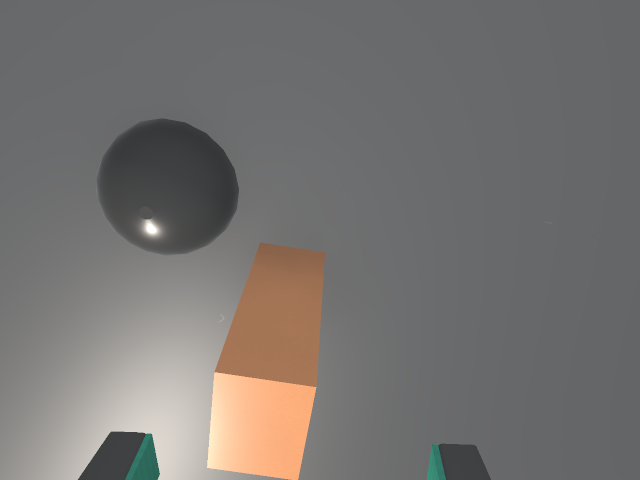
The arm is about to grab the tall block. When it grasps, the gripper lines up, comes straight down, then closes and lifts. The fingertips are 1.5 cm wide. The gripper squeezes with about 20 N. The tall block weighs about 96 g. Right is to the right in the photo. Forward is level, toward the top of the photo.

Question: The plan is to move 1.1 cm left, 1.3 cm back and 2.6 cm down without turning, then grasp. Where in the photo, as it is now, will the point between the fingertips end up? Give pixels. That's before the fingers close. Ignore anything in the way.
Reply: (264, 416)

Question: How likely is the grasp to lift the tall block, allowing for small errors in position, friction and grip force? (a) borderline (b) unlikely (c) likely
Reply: c
